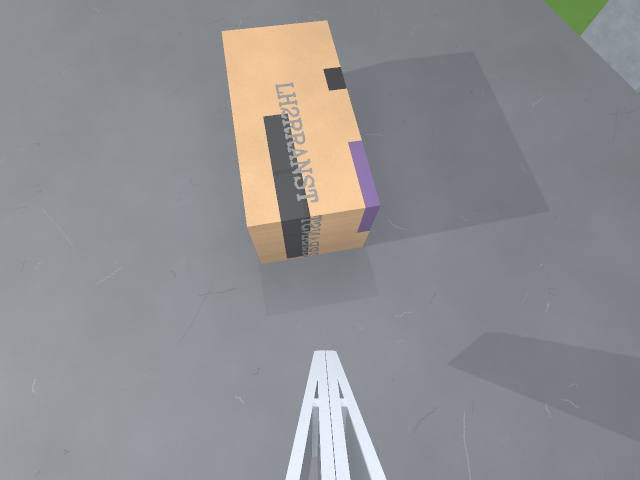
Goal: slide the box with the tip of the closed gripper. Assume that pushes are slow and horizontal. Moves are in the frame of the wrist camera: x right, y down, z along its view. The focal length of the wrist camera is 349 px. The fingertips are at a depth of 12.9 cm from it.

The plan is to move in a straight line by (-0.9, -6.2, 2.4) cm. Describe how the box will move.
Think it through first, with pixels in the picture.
The push goes from (324, 366) to (303, 206).
In the picture, it goes mostly up.
The center of mass is at (294, 142). Projected to the push's height, it's at (293, 127).
The push's line passes through the center of mass.
Pushing up, through the center of mass, slides it with almost no turn.
Answer: It slides along with almost no turn.
